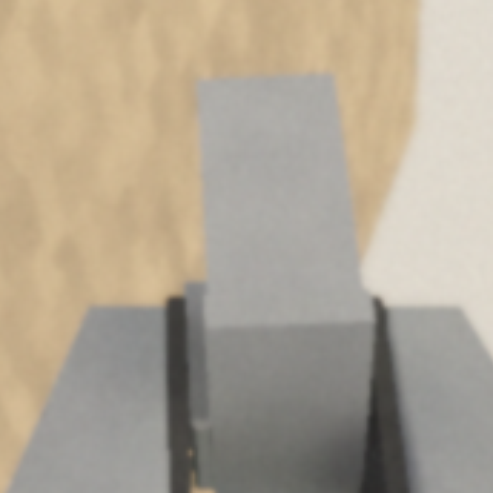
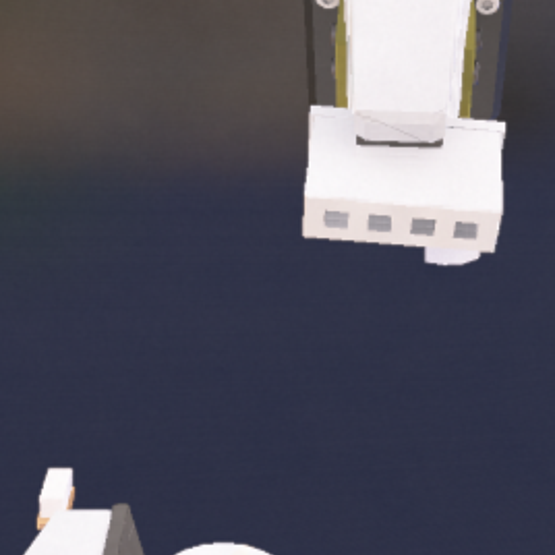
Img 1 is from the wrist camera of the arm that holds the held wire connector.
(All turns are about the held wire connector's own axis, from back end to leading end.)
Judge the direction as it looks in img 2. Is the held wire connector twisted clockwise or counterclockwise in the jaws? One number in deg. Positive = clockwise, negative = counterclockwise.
4
